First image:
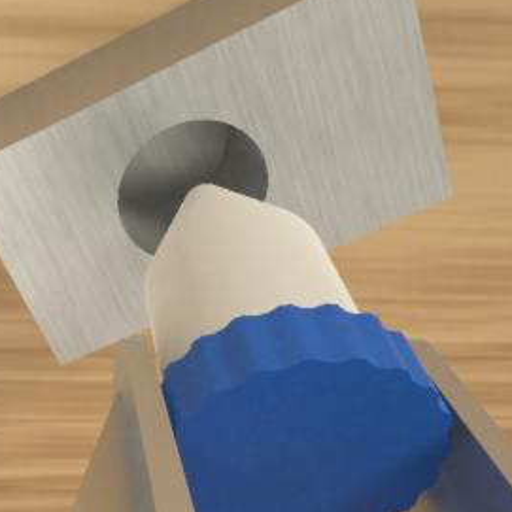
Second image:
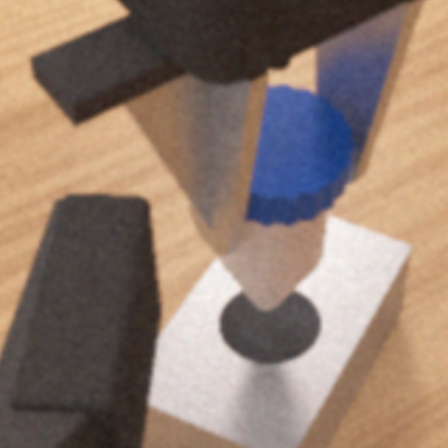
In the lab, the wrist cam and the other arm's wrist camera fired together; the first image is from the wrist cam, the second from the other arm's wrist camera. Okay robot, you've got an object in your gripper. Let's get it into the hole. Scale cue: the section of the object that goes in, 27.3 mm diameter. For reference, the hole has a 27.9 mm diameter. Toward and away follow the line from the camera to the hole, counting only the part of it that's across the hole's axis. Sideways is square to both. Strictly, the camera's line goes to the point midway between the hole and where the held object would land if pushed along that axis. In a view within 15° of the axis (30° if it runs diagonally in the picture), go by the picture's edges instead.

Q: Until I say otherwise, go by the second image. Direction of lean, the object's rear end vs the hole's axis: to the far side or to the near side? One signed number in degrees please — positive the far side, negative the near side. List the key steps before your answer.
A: If it were straight, the object would be seen about 41° from end-on
It's seen about 34° from end-on
Its rear end leans 41 - 34 = 7° to the near side, so its leading end points to the far side
=> -7

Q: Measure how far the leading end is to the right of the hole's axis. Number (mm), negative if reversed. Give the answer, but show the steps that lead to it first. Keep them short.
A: Leading end at (265, 299), hole at (270, 322)
Gap along the axis ≈ 7.8 mm
Pushed straight in, it lands at (265, 318)
Its miss has a component of 4.8 px left
Scale that way ≈ 3.75 px/mm
Offset = 4.8 / 3.75 = 1.3 mm
=> -1.3

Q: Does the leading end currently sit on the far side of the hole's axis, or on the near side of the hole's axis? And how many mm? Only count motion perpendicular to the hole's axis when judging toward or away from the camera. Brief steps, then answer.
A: The second image: leading end at (265, 299), hole at (270, 322)
The first image: leading end at (204, 201), hole at (192, 194)
Let g be the gap along the axis, d the offset away from the second image's camera, and s the offset to the right in the second image
s ≈ -1.3 mm
In the second image it looks 6.1 mm out along the axis: 0.64 g + 0.77 d = 6.1
In the first image it looks 1.0 mm across the axis (right is positive): 0.96 d + 0.3 s = 1.0
Solving: g = 7.8 mm, d = 1.4 mm
=> 1.4 mm to the far side

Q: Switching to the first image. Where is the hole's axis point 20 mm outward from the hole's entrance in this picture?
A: (221, 241)

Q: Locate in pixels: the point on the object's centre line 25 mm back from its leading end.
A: (234, 283)

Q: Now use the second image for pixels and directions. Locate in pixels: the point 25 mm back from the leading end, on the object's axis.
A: (269, 241)

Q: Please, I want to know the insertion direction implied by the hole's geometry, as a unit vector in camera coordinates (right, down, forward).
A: [-0.04, 0.71, 0.70]

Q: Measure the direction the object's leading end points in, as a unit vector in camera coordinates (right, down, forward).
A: [-0.07, 0.62, 0.78]

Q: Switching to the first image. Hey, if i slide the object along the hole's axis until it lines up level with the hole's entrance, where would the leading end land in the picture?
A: (193, 184)
